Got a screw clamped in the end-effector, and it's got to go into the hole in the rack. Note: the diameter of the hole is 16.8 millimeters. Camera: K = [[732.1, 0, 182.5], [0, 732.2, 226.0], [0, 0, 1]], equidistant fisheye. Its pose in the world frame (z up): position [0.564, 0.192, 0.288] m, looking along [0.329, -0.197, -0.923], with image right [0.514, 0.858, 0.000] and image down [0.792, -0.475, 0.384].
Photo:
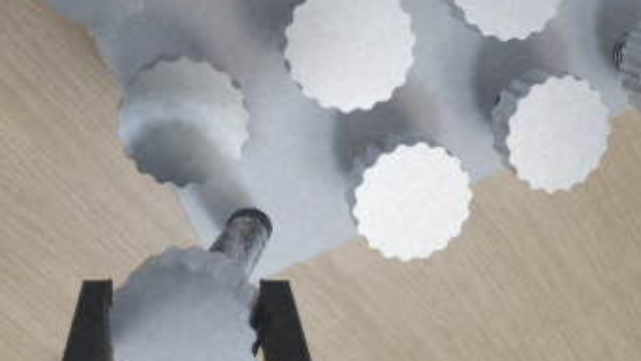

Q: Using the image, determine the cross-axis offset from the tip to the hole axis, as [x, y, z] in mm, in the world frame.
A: [-0.4, 1.5, 0.0]
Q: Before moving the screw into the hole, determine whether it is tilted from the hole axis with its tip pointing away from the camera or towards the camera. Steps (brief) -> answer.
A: Tip at x=246, y=237
50 mm back along its center line: x=212, y=287
If it were straight, that would be at x=260, y=307
The difference has a component of 24.7 px towards the camera
At about 3.09 px/mm, that's 24.7 / 3.09 = 8.0 mm
Its back end leans asin(8.0 / 50) = 9° that way, so its tip points away from the camera
So: away
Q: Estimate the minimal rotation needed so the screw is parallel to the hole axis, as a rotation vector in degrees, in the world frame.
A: [-11, 13, 0]
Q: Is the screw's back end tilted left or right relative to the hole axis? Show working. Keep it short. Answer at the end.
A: Tip at x=246, y=237
50 mm back along its center line: x=212, y=287
If it were straight, that would be at x=260, y=307
The difference has a component of 43.4 px left
At about 3.51 px/mm, that's 43.4 / 3.51 = 12.4 mm
Its back end leans asin(12.4 / 50) = 14° that way, so its tip points right
So: left
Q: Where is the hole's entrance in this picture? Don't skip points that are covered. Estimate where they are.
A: x=248, y=229
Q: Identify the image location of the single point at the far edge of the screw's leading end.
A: x=249, y=257
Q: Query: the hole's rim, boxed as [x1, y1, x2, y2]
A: [225, 207, 272, 251]
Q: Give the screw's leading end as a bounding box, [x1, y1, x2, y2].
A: [226, 217, 267, 257]
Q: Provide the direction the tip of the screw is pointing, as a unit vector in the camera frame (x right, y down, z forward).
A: [0.28, -0.27, 0.92]
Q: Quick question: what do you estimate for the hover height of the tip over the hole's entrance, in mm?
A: 4.4 mm
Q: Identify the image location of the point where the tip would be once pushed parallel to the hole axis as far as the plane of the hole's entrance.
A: x=245, y=232
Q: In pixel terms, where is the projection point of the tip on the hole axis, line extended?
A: x=249, y=234
